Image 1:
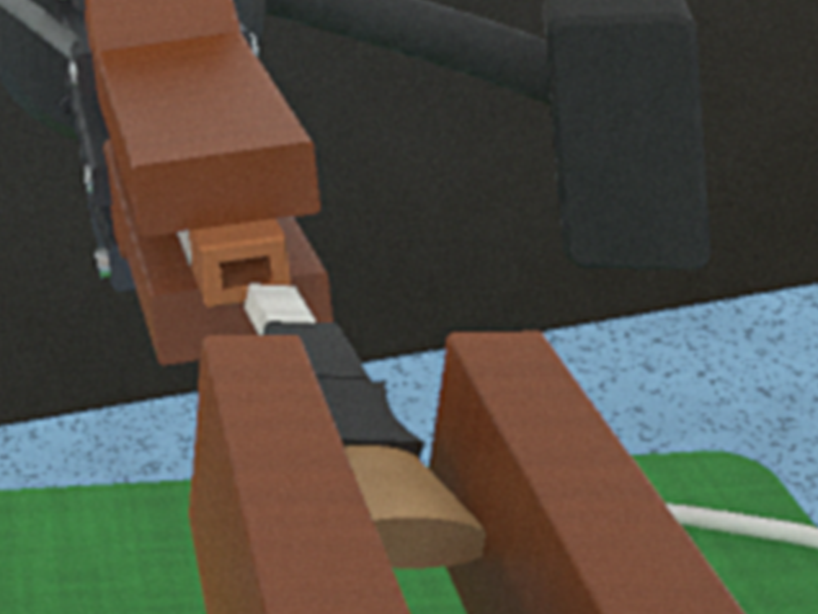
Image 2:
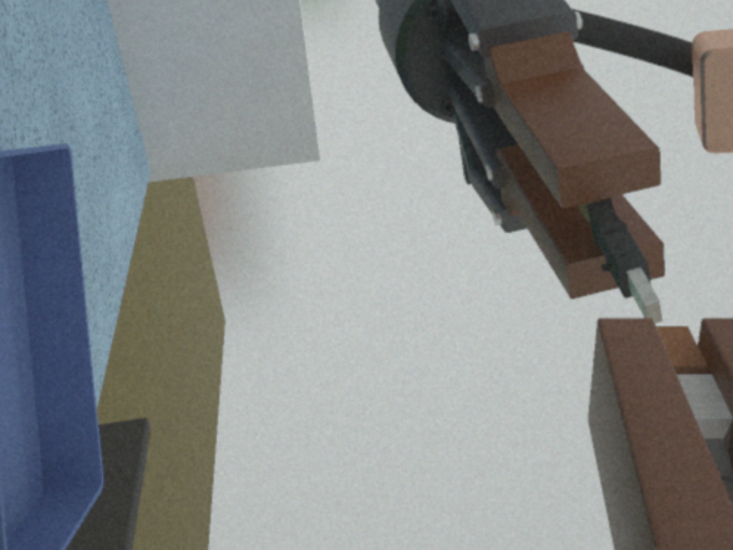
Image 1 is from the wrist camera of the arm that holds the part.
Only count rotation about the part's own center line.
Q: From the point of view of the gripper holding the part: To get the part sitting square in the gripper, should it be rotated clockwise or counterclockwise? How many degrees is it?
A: 7° counterclockwise

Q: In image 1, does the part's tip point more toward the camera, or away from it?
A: Away

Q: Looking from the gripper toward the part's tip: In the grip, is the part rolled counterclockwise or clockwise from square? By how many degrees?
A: 7° clockwise

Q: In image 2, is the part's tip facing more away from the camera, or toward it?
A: Toward
